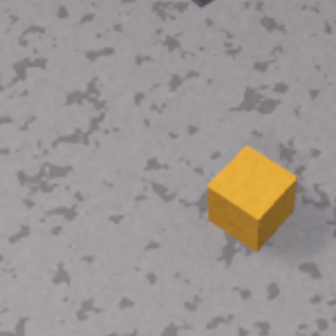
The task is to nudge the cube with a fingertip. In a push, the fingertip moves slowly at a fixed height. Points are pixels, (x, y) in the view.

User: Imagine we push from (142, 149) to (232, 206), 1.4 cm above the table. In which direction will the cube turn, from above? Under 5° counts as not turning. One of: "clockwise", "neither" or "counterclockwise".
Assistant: counterclockwise
